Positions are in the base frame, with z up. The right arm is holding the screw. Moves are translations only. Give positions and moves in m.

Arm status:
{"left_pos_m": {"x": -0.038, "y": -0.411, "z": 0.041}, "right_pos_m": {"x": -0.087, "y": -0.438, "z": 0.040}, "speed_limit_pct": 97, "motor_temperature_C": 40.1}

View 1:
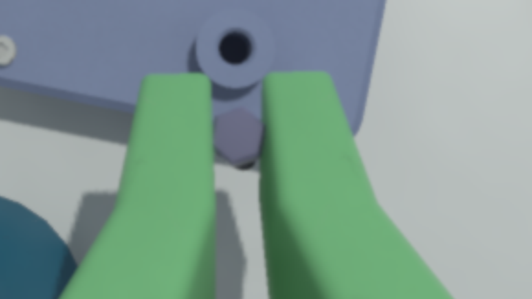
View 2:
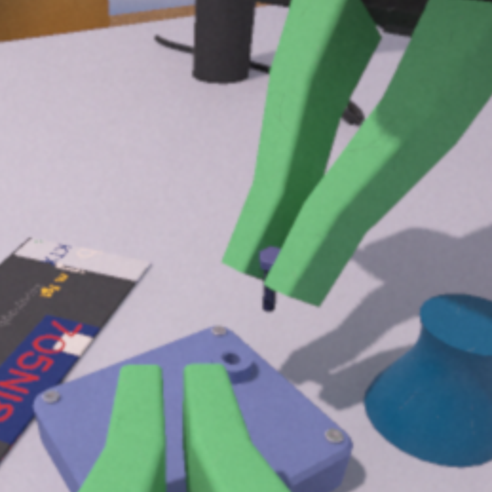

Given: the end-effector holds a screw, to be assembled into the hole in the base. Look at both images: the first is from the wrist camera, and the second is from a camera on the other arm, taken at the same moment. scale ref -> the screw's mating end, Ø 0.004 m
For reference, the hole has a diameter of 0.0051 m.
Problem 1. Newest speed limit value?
97%
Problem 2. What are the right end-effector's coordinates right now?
{"x": -0.087, "y": -0.438, "z": 0.040}
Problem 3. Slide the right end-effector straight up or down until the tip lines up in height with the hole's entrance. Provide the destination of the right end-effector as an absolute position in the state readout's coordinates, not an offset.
{"x": -0.087, "y": -0.438, "z": 0.030}
